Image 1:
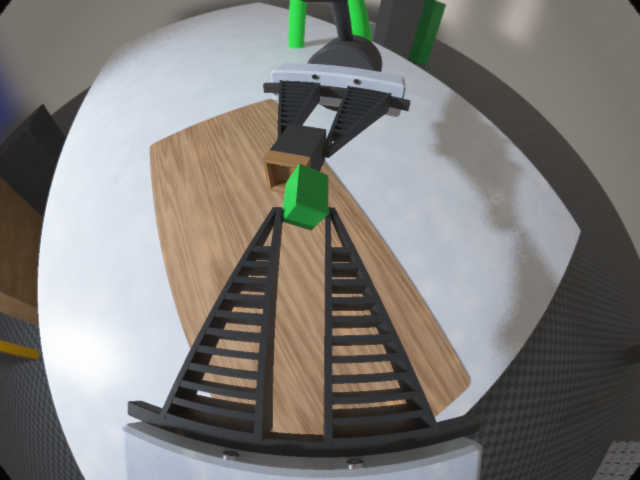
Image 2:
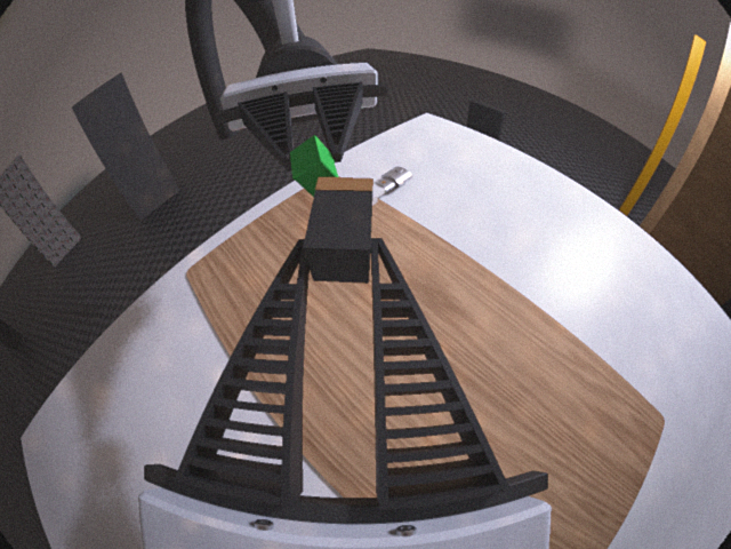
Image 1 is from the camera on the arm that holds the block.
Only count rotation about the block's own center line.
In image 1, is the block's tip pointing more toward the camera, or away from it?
Away

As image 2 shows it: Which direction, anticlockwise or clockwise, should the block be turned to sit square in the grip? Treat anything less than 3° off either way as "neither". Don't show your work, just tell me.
Clockwise

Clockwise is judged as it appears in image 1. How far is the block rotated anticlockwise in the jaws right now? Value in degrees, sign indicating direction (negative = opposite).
-30

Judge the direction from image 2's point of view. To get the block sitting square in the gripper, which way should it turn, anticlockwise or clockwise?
Clockwise
